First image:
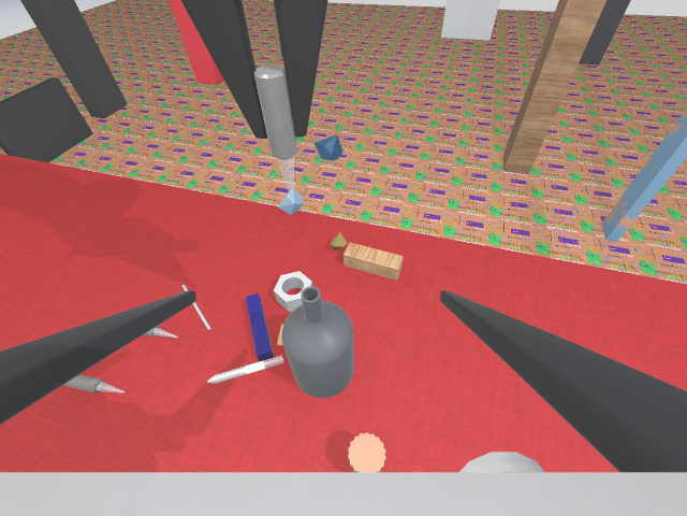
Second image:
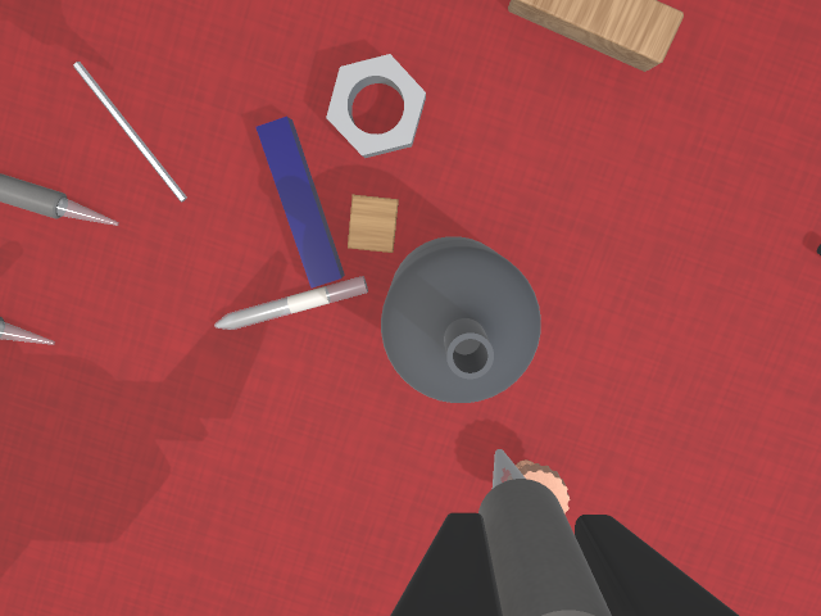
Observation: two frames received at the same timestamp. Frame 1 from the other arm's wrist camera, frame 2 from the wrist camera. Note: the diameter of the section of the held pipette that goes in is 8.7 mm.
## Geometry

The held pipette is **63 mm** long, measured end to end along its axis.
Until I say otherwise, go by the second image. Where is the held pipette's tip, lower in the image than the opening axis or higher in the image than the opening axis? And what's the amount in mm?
higher, 0.3 mm
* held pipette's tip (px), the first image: (292, 198)
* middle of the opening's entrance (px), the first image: (310, 294)
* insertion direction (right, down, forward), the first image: [0.03, 0.66, 0.75]
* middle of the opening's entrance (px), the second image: (470, 356)
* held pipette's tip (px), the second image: (499, 453)
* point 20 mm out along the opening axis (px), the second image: (475, 371)
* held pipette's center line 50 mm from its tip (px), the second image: (545, 600)
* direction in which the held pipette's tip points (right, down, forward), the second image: [0.02, -0.14, 0.99]
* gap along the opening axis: 86.8 mm
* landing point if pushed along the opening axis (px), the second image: (469, 355)
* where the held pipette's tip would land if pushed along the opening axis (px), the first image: (310, 294)
